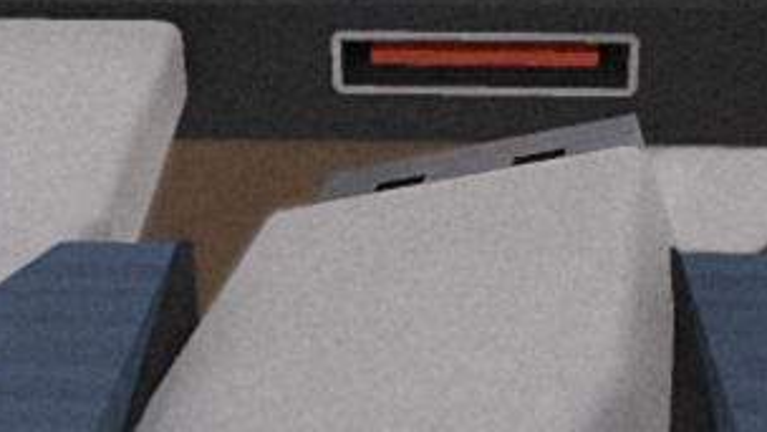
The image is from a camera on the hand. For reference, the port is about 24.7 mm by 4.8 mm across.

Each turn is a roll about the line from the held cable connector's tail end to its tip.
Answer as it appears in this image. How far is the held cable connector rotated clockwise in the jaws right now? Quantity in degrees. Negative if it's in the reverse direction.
-18

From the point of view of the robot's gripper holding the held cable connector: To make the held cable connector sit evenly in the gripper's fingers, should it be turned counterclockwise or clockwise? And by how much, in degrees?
18 degrees clockwise

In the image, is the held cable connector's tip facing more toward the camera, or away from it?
away

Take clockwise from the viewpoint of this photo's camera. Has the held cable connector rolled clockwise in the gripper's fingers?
no

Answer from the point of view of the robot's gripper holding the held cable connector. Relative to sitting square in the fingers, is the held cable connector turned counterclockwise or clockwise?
counterclockwise
